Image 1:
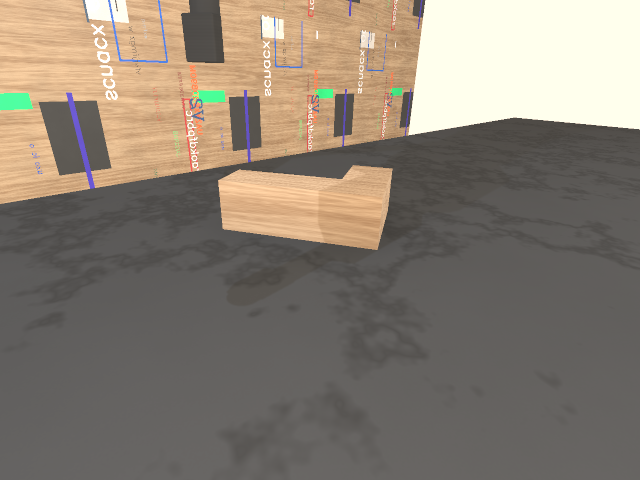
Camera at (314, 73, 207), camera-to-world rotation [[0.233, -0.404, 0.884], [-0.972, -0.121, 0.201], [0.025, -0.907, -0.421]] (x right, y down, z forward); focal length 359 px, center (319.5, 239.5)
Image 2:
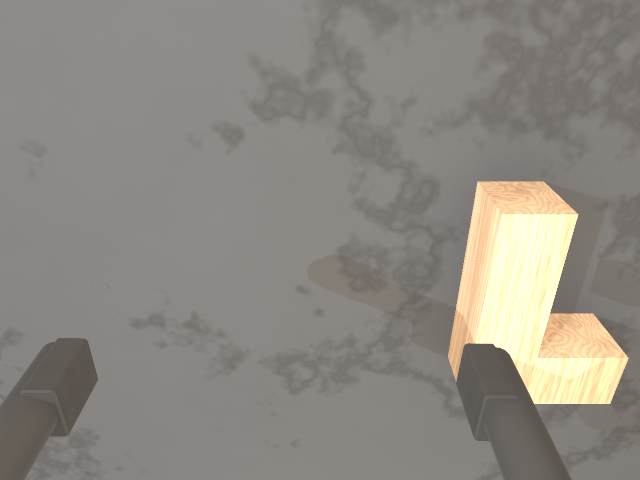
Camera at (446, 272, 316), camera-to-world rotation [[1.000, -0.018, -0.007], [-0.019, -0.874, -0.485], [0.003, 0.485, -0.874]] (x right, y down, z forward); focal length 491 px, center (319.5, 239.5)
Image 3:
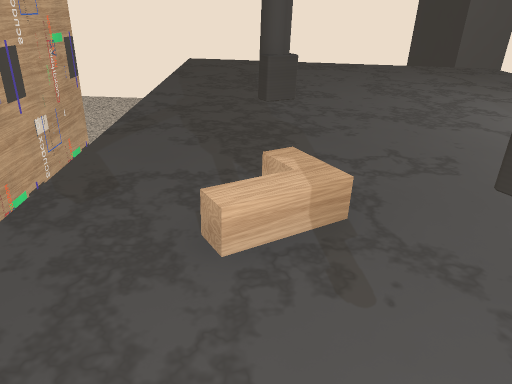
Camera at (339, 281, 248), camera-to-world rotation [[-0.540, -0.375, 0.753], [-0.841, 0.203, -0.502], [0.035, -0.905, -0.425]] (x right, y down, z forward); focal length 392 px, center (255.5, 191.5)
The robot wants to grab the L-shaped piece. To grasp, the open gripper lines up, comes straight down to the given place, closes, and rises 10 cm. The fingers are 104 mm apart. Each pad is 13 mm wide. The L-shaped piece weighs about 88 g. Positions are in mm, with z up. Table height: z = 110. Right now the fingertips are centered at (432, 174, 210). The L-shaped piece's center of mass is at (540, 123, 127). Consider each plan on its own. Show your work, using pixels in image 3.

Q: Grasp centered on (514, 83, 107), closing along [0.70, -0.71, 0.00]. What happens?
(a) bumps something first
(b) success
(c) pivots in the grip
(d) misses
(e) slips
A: Open fingertips: (344, 261) and (347, 193)
Their height above the table: -3 mm
Way in: a finger hits the table at (339, 185).
Answer: a

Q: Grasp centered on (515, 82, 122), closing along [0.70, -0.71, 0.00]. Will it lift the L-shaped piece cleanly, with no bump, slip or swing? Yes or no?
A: Open fingertips: (348, 239) and (349, 176)
Their height above the table: 12 mm
Way in: clear.
The fingers overlap it by 21 mm from their tips.
They meet a corner or a slope.
That's too steep for friction to hold.
Answer: No

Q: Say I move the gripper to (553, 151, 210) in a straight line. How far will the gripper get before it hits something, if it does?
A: Path of the gripper's tip: (363, 130) to (243, 75)
Height above the table: 100 mm to 100 mm
Nothing is in the way.
Answer: All the way
